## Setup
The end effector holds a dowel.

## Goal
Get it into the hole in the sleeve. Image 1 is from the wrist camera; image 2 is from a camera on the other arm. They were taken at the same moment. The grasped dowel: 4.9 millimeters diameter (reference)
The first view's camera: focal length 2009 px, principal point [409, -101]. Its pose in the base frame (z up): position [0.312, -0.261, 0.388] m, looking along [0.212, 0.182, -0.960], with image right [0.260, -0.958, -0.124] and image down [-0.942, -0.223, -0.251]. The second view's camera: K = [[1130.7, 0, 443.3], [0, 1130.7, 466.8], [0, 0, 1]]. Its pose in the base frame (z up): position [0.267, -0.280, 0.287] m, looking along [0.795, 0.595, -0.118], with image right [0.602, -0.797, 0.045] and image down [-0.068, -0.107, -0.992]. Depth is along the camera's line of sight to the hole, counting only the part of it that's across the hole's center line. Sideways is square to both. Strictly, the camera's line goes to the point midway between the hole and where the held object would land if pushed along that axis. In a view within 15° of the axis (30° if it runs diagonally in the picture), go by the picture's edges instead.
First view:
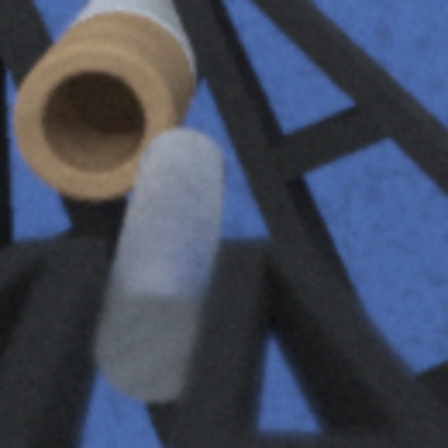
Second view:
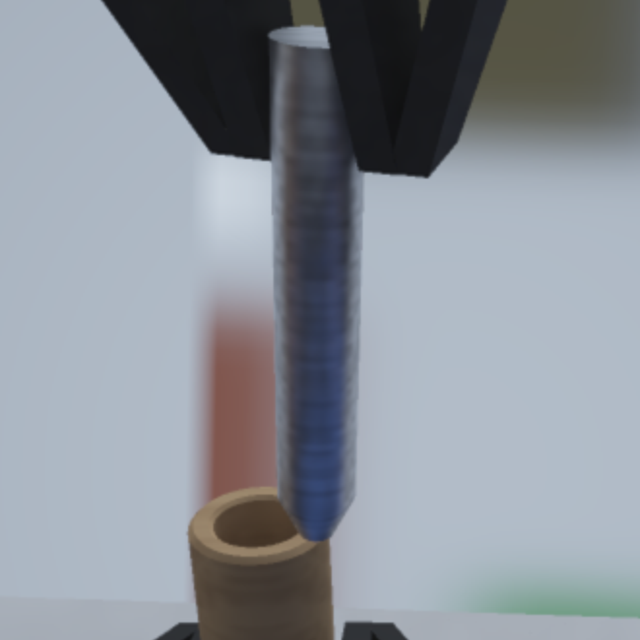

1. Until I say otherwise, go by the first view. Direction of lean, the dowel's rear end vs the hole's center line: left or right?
right

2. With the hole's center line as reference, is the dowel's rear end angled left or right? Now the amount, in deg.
right, 4°

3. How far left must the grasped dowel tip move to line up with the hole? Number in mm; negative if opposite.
5.6
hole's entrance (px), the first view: [93, 124]
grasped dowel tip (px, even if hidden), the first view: [184, 157]
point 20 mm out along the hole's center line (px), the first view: [29, 222]
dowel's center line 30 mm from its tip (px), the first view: [153, 344]
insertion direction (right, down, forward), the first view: [0.00, -0.13, 0.99]
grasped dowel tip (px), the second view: [316, 531]
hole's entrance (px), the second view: [258, 520]
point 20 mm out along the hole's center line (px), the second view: [233, 234]
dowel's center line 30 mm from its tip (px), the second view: [318, 45]
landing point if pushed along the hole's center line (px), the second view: [317, 551]
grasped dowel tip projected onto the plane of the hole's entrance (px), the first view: [187, 150]
